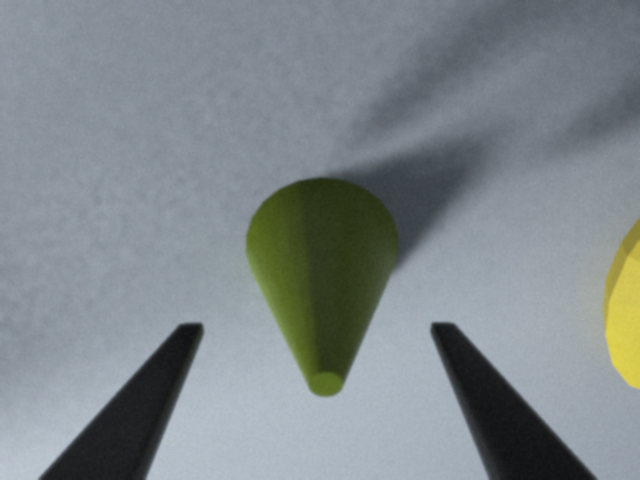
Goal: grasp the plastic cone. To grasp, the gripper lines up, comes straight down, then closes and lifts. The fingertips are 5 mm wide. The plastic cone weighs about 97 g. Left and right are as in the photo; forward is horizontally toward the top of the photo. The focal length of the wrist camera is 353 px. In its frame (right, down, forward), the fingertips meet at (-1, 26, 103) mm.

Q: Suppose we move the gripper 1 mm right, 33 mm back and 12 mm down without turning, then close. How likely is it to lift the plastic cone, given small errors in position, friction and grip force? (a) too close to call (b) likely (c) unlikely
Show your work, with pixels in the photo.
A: Open fingertips: (228, 377) and (410, 376)
Their height above the table: 49 mm
Way in: clear.
Between the pads: nothing. They close 7 mm to the side of it.
Answer: c

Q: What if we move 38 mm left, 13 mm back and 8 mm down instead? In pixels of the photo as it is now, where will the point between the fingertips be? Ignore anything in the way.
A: (202, 342)

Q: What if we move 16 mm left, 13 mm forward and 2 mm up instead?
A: (257, 295)

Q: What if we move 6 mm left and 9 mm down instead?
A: (299, 308)

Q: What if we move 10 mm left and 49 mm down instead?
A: (293, 247)
